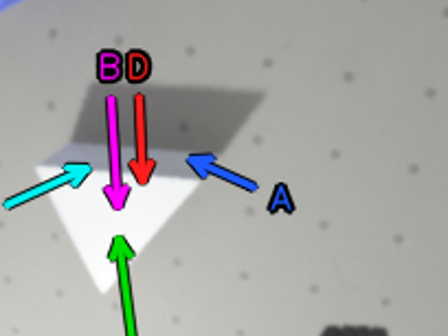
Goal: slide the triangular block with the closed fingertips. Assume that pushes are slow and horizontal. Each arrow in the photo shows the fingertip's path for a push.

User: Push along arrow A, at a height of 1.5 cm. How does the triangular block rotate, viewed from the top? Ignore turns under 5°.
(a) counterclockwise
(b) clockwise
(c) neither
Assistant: a
